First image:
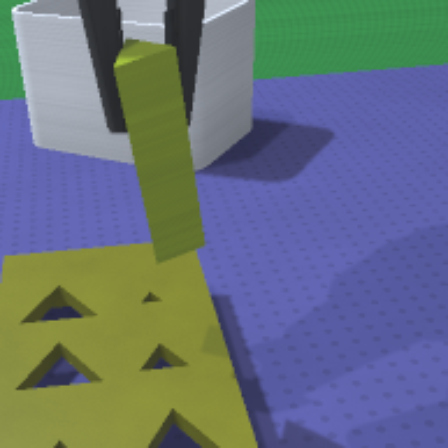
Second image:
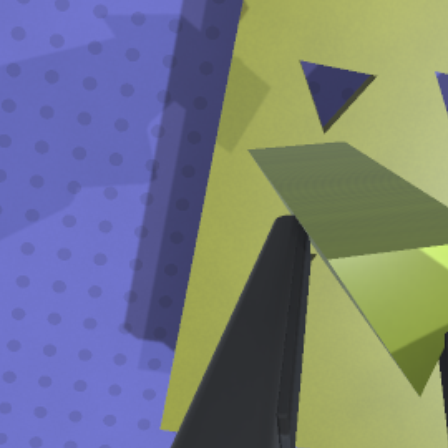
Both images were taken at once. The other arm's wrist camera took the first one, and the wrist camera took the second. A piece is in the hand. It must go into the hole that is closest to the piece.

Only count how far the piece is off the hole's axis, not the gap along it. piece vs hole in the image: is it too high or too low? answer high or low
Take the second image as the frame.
low
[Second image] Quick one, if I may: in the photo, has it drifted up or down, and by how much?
Down, 6.7 mm
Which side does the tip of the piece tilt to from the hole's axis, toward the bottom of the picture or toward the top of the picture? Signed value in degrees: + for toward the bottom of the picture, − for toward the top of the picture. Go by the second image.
6
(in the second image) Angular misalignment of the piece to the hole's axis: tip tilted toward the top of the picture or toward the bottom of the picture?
down
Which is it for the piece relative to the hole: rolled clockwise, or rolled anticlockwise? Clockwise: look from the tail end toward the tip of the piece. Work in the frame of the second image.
anticlockwise
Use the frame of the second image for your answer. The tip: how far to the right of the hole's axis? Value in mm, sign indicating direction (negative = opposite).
-8.4
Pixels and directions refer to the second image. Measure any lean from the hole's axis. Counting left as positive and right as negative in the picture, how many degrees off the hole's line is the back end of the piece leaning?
-10°
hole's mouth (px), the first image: (163, 359)
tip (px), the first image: (175, 247)
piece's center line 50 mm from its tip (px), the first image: (146, 91)
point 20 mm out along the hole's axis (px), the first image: (160, 309)
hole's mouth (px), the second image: (333, 90)
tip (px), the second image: (298, 173)
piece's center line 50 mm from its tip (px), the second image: (383, 264)
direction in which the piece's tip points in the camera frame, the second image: [-0.27, -0.08, 0.96]
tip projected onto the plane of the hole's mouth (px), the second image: (295, 121)
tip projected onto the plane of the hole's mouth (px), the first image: (179, 343)
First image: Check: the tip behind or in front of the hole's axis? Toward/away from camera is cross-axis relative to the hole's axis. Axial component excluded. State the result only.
behind
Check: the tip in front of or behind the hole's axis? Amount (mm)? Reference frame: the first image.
behind, 8.9 mm
